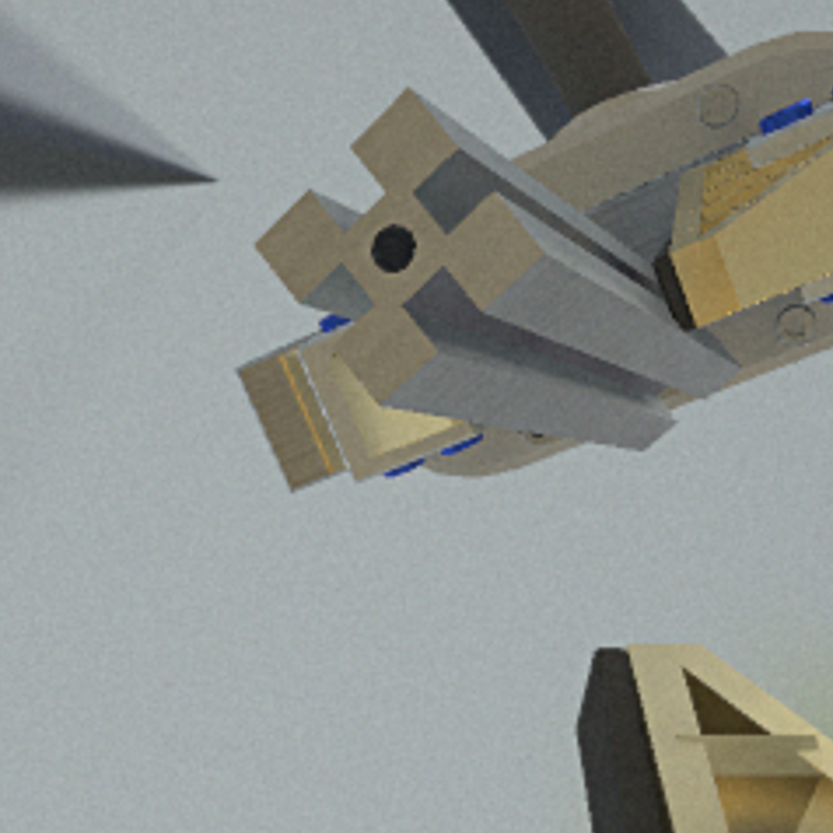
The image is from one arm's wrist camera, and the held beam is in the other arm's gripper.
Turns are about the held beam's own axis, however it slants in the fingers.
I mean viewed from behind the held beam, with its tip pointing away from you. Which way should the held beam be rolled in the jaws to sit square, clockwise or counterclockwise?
counterclockwise

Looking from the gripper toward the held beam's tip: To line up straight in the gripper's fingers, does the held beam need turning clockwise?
no
